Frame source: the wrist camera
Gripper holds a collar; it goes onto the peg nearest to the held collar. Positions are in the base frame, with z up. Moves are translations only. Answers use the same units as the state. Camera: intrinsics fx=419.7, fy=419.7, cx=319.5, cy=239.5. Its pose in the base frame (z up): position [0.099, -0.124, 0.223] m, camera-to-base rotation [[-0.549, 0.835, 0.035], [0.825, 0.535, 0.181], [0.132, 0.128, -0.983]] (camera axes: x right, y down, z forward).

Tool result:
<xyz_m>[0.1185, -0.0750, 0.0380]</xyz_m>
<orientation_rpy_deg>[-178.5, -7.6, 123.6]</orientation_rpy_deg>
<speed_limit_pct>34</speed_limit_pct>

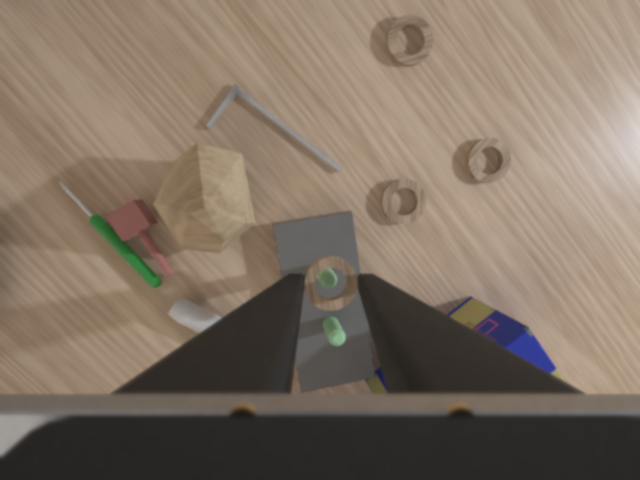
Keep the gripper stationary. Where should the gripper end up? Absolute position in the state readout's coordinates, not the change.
[0.1185, -0.0750, 0.0380]
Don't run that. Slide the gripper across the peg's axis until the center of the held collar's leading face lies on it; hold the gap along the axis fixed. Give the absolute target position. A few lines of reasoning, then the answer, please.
Now at [0.1185, -0.0750, 0.0380]
Move by [0.0000, 0.0002, 0.0000]
x: 0.1185 + 0.0000 = 0.1185
y: -0.0750 + 0.0002 = -0.0748
z: 0.0380 + 0.0000 = 0.0380
=> [0.1185, -0.0748, 0.0380]
